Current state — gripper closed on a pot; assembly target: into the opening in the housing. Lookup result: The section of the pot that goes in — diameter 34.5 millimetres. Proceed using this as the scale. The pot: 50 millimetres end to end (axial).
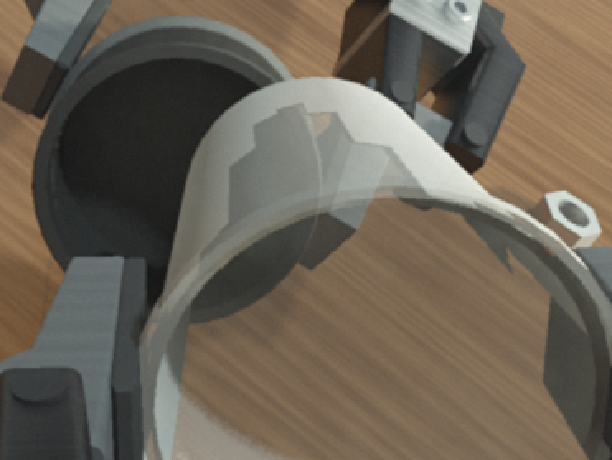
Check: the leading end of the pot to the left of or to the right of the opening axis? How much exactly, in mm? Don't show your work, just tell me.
18 mm right
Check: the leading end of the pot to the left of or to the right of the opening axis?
Right
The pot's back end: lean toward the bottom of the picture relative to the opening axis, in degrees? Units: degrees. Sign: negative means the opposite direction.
8
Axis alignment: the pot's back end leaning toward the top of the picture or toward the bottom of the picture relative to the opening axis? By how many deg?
8° down
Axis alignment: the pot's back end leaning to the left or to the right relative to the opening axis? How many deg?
1° right
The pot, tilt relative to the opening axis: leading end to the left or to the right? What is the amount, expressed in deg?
1° left
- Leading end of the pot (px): (311, 197)
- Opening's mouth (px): (177, 187)
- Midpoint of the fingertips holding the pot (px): (348, 320)
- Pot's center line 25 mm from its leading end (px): (338, 286)
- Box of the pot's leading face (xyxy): [186, 78, 435, 308]
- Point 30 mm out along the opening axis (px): (173, 254)
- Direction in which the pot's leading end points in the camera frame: [-0.03, -0.28, 0.96]
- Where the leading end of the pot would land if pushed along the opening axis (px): (307, 188)
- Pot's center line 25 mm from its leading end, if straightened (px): (336, 256)
